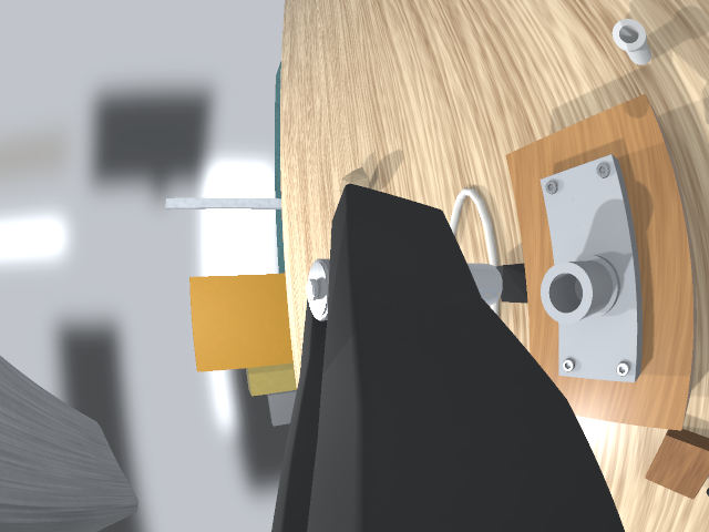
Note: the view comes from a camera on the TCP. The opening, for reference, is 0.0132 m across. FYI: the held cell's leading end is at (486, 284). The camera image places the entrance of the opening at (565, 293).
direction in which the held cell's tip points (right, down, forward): [0.89, 0.01, 0.46]
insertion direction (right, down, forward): [0.90, -0.03, 0.43]
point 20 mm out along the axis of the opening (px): (536, 299)
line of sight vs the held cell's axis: 38 degrees
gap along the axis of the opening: 37.7 mm
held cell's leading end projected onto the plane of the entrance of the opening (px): (555, 276)
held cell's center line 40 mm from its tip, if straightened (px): (335, 299)
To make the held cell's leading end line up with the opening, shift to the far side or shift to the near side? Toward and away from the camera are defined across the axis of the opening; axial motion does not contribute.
near side
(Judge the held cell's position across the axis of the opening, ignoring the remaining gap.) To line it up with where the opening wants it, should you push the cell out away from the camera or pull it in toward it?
Pull in
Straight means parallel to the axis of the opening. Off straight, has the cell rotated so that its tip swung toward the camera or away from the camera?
Away from the camera
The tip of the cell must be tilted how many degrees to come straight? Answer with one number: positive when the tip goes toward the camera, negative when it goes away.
+2°
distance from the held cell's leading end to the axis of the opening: 6.8 mm
